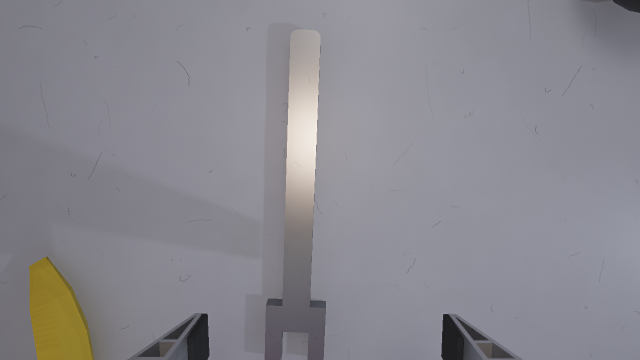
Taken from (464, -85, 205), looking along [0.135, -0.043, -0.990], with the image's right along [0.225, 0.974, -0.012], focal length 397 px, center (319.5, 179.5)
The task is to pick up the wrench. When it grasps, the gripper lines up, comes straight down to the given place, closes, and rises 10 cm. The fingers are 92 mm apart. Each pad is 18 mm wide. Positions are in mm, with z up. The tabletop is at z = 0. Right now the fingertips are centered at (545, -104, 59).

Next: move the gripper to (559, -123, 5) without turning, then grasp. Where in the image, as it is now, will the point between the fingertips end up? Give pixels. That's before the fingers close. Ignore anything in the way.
(295, 314)

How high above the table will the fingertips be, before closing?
5 mm

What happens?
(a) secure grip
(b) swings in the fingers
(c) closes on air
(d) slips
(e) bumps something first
a

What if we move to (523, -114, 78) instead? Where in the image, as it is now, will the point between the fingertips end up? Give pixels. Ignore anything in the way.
(280, 313)

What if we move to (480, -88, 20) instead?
(326, 159)

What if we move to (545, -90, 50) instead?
(356, 317)
